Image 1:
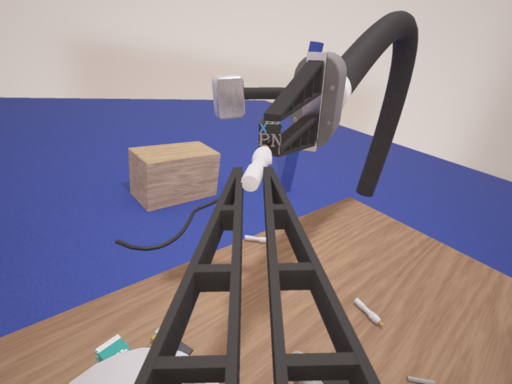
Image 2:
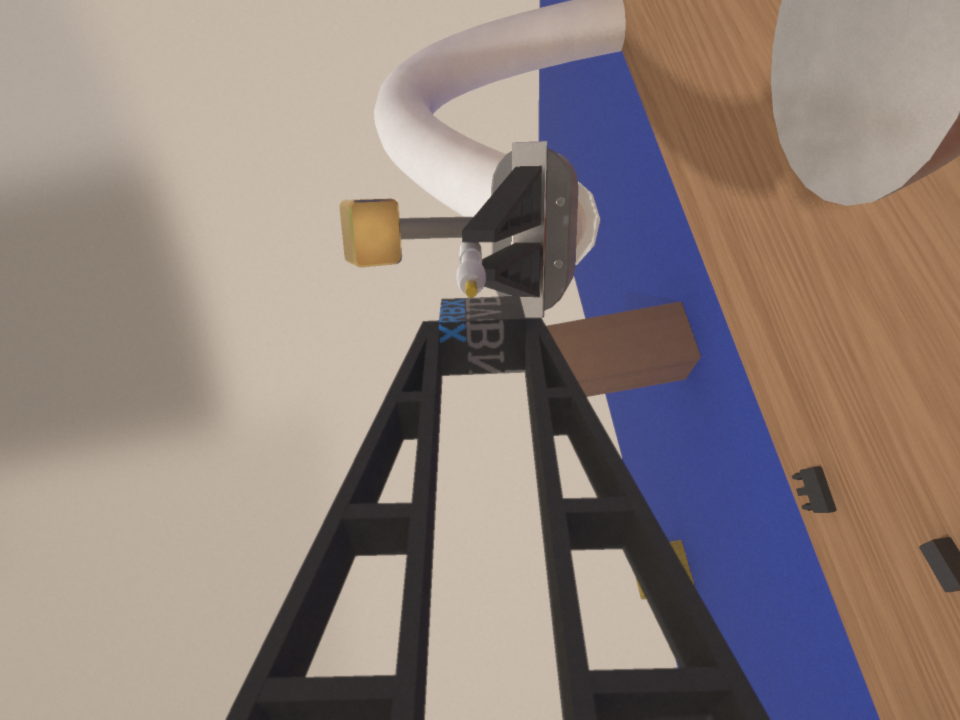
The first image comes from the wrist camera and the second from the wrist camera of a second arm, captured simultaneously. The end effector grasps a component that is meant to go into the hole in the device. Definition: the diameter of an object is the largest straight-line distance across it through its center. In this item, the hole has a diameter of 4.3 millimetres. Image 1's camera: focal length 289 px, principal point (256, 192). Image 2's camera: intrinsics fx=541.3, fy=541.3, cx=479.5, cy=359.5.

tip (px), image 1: (266, 149)
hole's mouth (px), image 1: (268, 142)
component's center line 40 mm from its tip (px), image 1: (252, 177)
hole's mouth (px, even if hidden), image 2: (490, 320)
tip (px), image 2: (471, 292)
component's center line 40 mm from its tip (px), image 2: (470, 253)
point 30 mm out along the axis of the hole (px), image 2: (486, 284)
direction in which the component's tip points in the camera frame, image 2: [0.02, 0.48, -0.88]
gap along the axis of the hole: 28 mm
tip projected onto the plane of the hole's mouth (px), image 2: (472, 327)
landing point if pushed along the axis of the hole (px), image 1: (271, 135)
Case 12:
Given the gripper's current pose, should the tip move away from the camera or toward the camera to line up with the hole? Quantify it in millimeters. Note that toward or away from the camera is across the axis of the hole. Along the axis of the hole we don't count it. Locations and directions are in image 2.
toward, 1 mm
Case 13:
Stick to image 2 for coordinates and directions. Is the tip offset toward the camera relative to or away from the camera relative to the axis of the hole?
away
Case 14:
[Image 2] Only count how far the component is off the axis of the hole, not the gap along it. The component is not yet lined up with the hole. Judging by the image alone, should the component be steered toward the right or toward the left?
Toward the right
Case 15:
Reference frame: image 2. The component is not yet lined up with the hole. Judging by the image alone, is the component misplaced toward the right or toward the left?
Toward the left
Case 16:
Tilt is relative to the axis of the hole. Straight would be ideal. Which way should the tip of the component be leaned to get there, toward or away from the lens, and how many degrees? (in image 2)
Toward the lens, 2°
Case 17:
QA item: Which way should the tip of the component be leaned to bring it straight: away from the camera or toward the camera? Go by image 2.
The tip should be leaned 2° toward the camera.
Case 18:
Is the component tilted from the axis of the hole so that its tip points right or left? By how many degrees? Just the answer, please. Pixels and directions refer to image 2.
0 deg
